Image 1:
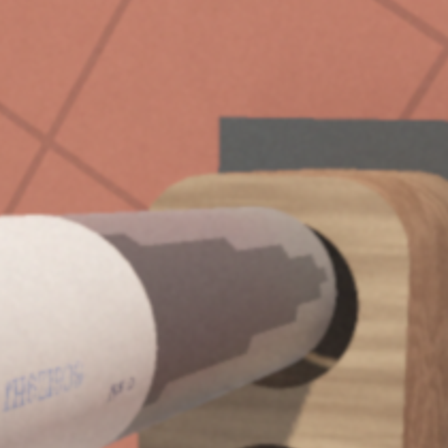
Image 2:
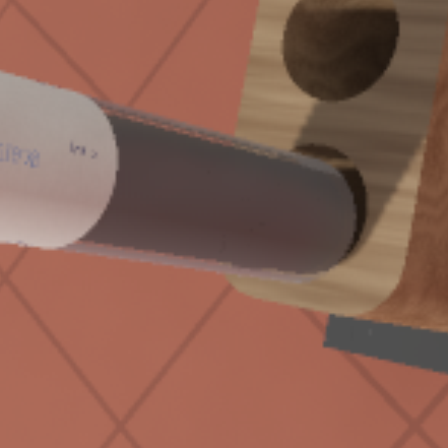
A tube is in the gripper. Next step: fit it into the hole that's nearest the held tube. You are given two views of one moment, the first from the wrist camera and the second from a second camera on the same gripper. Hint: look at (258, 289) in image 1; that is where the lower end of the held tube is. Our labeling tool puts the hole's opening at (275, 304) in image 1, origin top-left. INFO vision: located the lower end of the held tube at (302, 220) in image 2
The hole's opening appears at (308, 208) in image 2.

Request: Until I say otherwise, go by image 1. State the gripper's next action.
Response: Move the tube 2.5 mm toward the bottom of the picture and 0.5 mm toward the viewer. Then guide it straight in.
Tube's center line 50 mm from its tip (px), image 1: (101, 326)
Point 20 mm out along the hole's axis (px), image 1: (227, 322)
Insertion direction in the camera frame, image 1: [0.27, -0.20, 0.94]
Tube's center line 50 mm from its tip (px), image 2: (115, 181)
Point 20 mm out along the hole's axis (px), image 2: (243, 191)
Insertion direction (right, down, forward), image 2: [0.63, 0.17, 0.76]
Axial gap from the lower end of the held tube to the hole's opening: 3.4 mm
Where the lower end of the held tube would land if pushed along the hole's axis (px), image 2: (312, 222)
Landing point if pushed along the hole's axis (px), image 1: (265, 287)

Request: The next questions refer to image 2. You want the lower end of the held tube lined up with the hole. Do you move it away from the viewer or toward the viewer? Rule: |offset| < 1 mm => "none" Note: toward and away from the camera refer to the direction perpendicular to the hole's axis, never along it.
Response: Away

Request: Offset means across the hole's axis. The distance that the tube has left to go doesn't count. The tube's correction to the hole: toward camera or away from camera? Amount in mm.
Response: Away from camera, 1.6 mm.
